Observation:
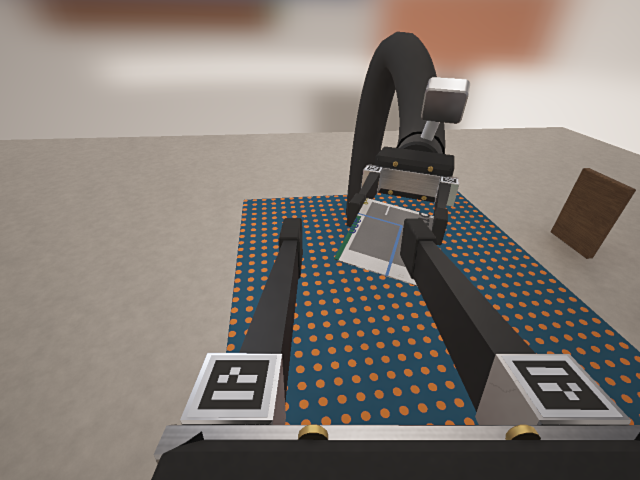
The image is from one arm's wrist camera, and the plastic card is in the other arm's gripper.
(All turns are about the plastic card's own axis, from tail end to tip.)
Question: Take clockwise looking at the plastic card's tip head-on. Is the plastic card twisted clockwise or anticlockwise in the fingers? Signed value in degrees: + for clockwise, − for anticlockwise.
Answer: 6
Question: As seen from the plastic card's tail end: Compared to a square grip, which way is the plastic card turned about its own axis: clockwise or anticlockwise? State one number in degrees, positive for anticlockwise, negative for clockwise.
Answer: 6
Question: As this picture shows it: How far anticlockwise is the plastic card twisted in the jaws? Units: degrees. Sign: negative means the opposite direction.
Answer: -6
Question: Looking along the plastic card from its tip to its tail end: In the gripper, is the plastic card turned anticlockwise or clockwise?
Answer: Clockwise
